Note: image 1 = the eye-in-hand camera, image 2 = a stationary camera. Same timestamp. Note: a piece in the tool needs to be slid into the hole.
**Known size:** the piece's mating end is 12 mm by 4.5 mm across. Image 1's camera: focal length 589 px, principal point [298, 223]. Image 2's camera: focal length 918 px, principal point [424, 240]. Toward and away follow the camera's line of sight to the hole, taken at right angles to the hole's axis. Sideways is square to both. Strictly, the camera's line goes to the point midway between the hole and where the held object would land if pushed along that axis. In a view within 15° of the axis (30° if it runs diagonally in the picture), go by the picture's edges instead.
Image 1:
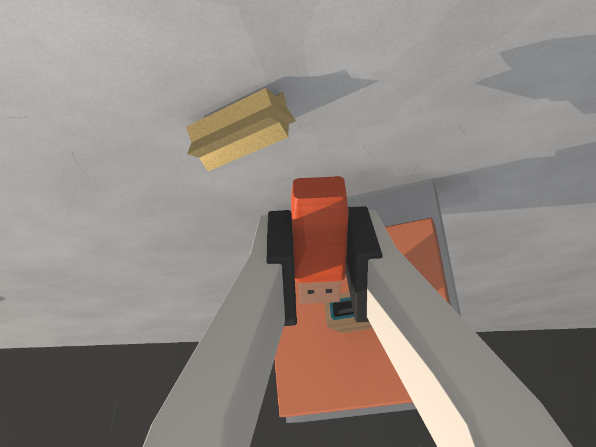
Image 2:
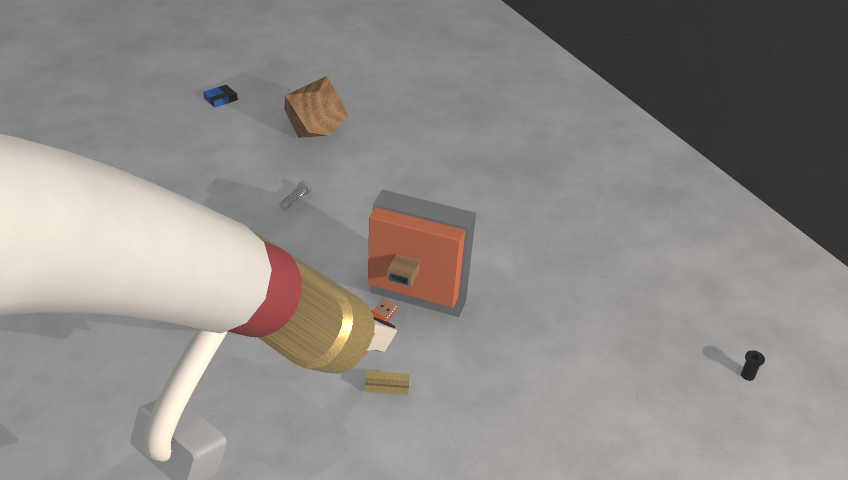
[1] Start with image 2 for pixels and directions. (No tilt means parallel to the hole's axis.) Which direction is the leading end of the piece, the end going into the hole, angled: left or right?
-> right
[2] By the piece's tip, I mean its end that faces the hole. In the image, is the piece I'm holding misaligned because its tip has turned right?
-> Yes
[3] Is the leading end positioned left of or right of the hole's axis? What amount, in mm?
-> right, 3 mm
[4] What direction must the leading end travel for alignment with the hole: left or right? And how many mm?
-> left, 3 mm
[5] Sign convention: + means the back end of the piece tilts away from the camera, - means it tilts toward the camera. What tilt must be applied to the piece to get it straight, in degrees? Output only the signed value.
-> -31
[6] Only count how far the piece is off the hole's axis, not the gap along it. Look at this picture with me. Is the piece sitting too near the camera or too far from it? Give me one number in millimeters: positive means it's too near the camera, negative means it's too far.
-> +2 mm
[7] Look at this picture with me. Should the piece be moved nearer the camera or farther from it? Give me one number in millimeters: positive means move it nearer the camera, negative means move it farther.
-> -2 mm
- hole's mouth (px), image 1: [350, 307]
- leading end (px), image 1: [319, 297]
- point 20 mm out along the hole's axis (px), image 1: [334, 296]
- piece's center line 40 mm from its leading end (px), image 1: [319, 198]
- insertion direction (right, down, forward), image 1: [0.33, 0.29, 0.90]
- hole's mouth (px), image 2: [398, 279]
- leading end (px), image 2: [390, 302]
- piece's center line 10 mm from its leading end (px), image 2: [382, 314]
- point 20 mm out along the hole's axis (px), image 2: [388, 297]
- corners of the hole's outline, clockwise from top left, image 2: [390, 274], [407, 278], [407, 283], [390, 279]
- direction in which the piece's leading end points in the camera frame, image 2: [0.59, -0.76, 0.28]
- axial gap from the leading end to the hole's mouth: 25 mm
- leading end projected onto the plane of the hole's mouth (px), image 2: [403, 279]
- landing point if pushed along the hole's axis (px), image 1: [341, 310]
